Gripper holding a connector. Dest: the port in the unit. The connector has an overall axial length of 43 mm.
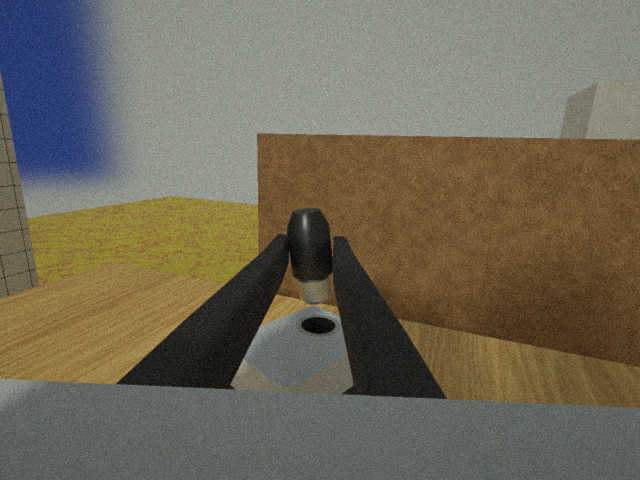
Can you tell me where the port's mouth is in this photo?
[318, 325]
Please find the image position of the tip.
[315, 299]
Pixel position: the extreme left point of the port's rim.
[300, 324]
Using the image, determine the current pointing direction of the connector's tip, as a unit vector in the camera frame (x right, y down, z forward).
[0.10, 0.96, 0.26]
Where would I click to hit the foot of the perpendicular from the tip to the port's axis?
[318, 306]
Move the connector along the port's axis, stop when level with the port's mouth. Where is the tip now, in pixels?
[315, 316]
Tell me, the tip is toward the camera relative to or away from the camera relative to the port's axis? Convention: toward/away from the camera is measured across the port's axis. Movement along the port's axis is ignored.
Away
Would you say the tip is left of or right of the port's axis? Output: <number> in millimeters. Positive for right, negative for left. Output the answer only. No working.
-1
